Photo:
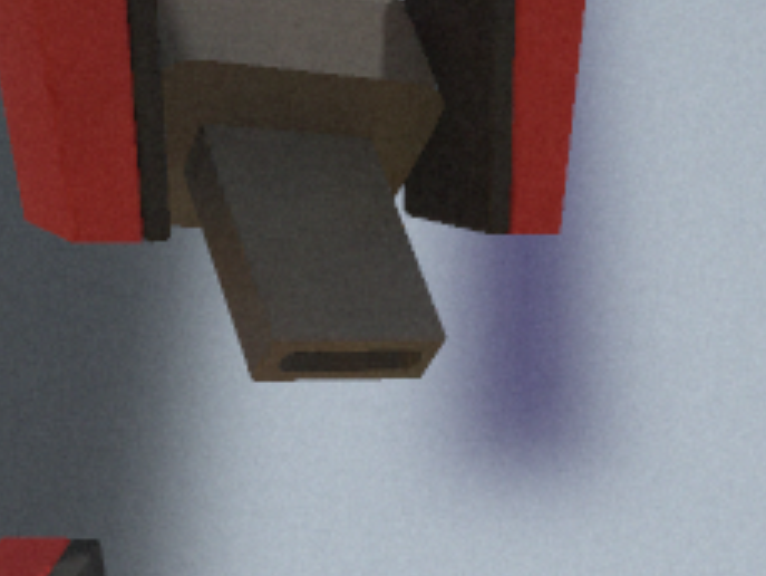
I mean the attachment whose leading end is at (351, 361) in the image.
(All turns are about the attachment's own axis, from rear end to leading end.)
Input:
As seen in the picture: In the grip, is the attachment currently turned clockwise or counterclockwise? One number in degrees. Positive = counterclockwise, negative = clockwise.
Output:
-5
